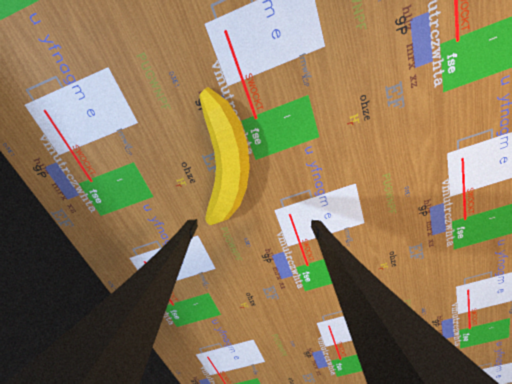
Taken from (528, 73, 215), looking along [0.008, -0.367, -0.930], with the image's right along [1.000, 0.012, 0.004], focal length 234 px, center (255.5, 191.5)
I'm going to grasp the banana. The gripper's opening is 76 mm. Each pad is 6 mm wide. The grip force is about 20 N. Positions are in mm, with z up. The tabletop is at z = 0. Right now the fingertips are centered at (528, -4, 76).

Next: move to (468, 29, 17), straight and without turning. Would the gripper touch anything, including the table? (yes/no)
yes

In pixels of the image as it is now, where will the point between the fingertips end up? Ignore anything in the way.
(185, 153)

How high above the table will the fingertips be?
17 mm
